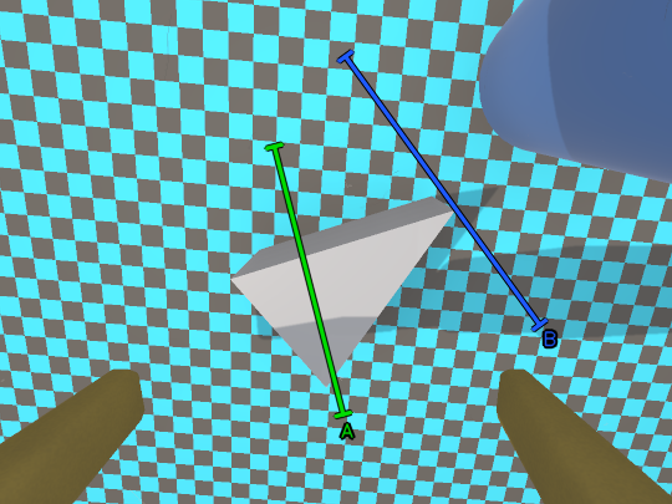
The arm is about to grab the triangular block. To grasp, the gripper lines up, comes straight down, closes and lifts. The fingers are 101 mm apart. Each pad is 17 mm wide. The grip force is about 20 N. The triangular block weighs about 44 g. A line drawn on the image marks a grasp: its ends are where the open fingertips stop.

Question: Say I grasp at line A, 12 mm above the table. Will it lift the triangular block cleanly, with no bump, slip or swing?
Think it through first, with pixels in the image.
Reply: Open fingertips: (274, 146) and (343, 414)
Way in: clear.
The fingers overlap it by 24 mm from their tips.
Width at the pads: 41 mm
Once gripped, the pads press on it head-on.
Weight: about 44 g
Center of mass: (337, 277), 13 mm horizontally from the middle of where it's gripped
The pads can hold that.
Answer: Yes
